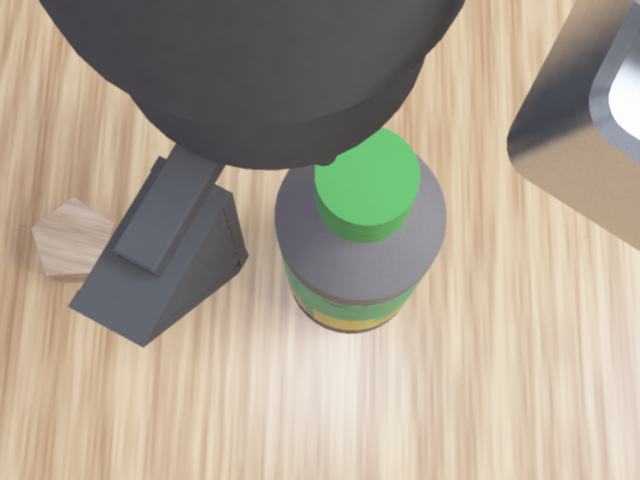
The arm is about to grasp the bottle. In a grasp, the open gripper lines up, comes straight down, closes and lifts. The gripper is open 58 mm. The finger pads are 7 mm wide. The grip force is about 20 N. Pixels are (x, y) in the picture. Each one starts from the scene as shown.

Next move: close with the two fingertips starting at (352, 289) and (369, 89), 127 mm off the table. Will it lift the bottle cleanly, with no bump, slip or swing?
Yes.

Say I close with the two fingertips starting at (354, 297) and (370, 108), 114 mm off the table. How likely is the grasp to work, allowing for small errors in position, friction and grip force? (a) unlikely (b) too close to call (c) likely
c

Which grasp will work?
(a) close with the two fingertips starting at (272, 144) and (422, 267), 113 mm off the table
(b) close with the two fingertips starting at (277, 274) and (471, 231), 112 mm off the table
(a)
